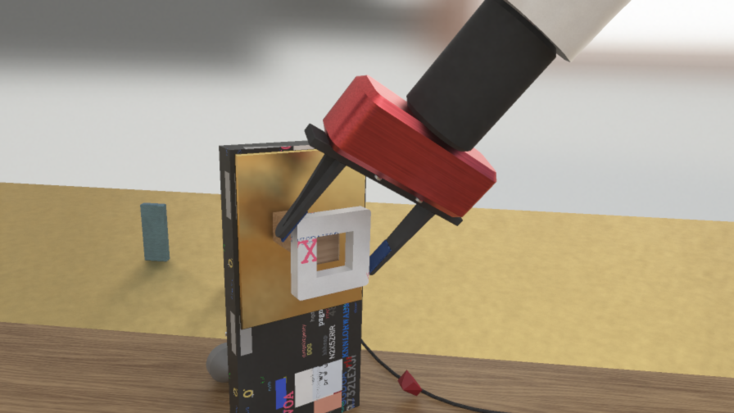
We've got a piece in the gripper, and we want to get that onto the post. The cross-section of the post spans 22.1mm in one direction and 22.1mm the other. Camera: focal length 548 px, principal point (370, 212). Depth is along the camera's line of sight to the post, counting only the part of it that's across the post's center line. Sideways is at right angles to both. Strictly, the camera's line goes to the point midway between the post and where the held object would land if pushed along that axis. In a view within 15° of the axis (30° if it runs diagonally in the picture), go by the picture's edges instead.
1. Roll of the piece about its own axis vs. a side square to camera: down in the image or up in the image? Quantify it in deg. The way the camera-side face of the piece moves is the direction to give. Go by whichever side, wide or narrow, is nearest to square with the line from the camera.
Down, 35 deg
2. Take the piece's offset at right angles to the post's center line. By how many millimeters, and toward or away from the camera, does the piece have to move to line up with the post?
2 mm away from the camera.
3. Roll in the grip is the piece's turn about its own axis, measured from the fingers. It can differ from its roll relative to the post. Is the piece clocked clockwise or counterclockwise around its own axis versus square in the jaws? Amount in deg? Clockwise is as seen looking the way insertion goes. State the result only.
Counterclockwise, 29 deg
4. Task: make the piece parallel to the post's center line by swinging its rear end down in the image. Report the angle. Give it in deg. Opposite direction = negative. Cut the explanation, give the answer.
0
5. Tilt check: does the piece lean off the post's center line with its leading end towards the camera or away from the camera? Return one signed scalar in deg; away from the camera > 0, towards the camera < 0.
0
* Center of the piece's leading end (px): (327, 249)
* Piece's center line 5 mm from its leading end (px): (331, 252)
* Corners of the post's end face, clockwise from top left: (314, 237), (338, 233), (338, 258), (314, 263)
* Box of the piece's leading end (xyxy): [290, 205, 363, 295]
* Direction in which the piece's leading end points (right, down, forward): [-0.56, -0.24, 0.80]
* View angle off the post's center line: 35 deg
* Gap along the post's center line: 5 mm
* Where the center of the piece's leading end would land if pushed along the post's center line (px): (323, 247)
